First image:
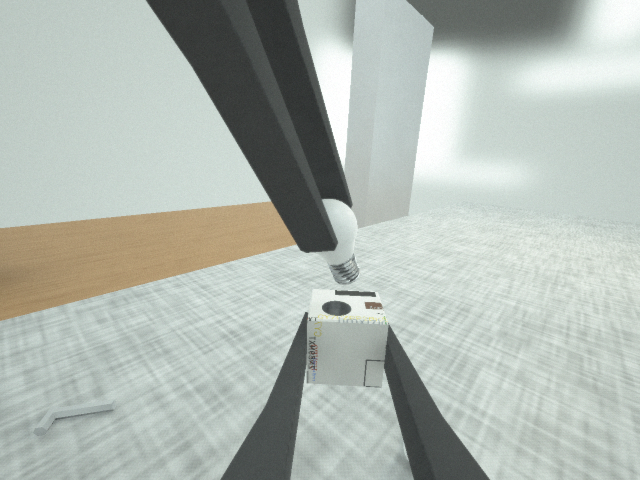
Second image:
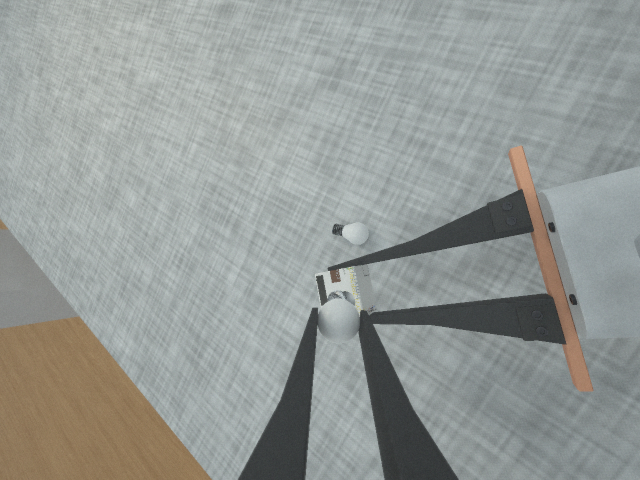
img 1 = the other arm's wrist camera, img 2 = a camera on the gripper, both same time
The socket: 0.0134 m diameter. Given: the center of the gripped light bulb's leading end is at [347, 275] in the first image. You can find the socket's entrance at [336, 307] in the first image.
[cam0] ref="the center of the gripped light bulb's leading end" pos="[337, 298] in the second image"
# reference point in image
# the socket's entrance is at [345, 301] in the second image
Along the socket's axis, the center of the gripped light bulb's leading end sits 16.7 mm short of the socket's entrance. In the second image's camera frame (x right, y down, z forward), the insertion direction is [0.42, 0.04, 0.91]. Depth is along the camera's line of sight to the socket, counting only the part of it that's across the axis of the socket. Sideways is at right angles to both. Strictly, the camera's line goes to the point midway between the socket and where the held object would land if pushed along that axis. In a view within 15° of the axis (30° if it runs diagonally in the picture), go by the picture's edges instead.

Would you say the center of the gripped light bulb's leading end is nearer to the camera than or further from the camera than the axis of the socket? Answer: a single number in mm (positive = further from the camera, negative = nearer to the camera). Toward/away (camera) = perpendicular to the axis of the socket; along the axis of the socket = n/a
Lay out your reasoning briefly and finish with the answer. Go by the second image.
The second image: leading end at [337, 298], socket at [345, 301]
The first image: leading end at [347, 275], socket at [336, 307]
Let g be the gap along the axis, d the offset away from the second image's camera, and s the offset downward in the second image
s ≈ -3.4 mm
In the second image it looks 3.8 mm out along the axis: 0.37 g + 0.93 d + 0.02 s = 3.8
In the first image it looks 13.8 mm out along the axis: 0.87 g + 0.48 d - 0.14 s = 13.8
Solving: g = 16.7 mm, d = -2.5 mm
So: -2.5
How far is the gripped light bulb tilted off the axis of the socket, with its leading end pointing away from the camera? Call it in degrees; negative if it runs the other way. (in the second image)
14
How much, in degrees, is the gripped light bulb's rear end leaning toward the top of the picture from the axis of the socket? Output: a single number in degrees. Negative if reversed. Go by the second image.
-24
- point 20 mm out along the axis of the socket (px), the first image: [338, 266]
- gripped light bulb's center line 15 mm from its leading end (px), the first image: [336, 248]
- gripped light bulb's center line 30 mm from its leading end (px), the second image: [338, 325]
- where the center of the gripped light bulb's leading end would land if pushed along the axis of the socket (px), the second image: [346, 295]
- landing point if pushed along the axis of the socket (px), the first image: [345, 310]
